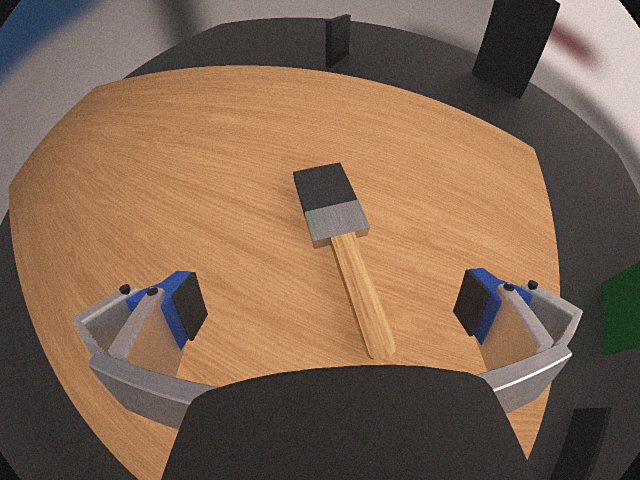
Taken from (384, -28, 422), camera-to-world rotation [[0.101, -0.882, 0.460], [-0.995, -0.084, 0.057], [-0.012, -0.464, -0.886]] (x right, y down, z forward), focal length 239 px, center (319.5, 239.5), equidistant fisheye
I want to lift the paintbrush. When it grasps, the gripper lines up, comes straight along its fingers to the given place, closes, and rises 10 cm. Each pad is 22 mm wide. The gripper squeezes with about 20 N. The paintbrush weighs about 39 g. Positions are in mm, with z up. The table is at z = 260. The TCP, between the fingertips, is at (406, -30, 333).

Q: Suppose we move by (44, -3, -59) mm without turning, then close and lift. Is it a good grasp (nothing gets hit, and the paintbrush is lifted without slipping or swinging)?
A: Yes
